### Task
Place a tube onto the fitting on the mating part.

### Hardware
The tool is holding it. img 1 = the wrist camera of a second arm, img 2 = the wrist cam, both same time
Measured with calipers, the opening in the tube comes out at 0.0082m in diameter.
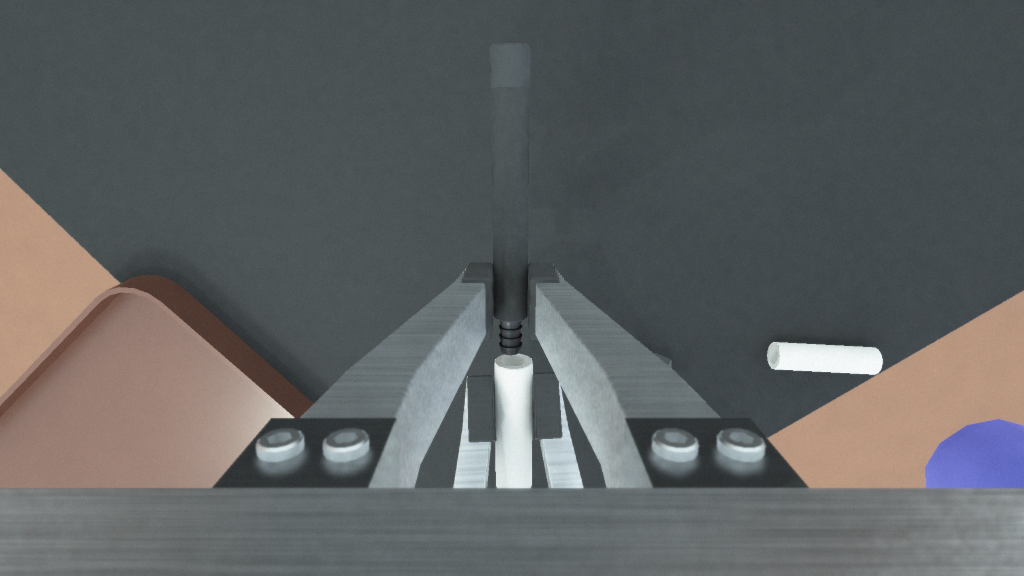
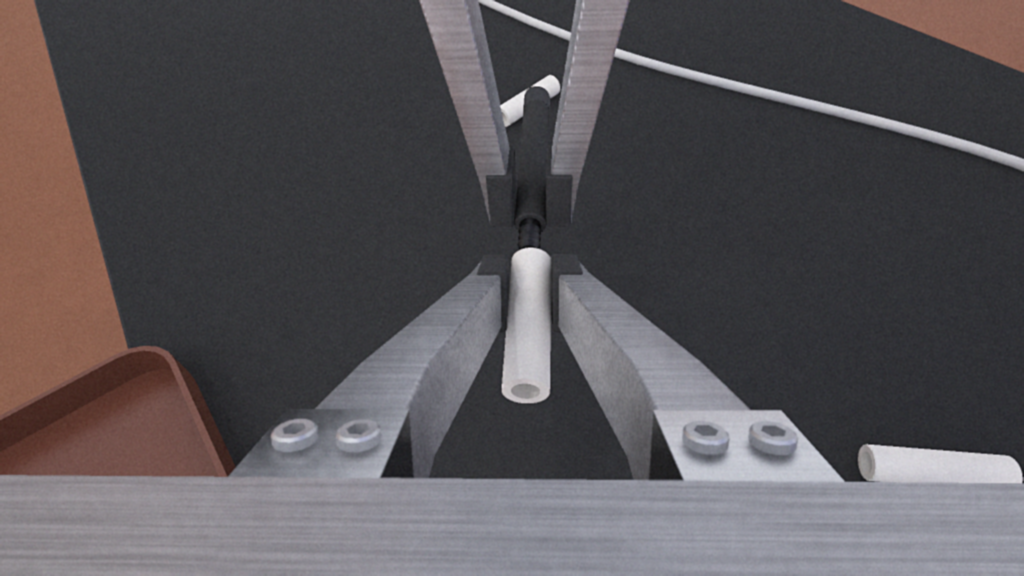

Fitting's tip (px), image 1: (510, 351)
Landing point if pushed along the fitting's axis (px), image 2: (531, 253)
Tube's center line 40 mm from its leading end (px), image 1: (513, 462)
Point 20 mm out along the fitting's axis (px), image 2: (526, 297)
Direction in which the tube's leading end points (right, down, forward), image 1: [0.00, -0.95, -0.30]
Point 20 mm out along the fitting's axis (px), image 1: (510, 404)
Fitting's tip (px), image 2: (528, 251)
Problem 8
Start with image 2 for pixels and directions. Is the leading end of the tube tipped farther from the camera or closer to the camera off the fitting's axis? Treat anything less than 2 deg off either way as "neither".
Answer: neither
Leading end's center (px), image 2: (531, 261)
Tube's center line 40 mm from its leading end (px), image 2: (526, 363)
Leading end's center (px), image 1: (513, 360)
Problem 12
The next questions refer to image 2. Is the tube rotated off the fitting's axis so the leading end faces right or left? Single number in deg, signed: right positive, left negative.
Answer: 0
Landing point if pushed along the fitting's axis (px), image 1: (513, 350)
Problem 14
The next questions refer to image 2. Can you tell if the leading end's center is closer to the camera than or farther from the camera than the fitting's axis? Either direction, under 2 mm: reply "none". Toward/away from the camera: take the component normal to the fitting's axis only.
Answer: none
